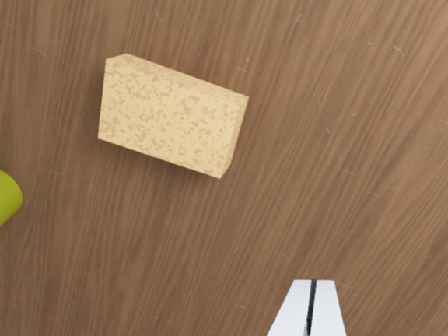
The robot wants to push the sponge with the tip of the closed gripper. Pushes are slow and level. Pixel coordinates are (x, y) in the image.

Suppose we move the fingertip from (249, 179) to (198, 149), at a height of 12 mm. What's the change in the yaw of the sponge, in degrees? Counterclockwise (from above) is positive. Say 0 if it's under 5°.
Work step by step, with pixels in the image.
In the image, it goes mostly left.
The center of mass is at (174, 117).
The push's line passes below the center of mass.
Pushing left, below the center of mass, turns it clockwise.
Answer: -12
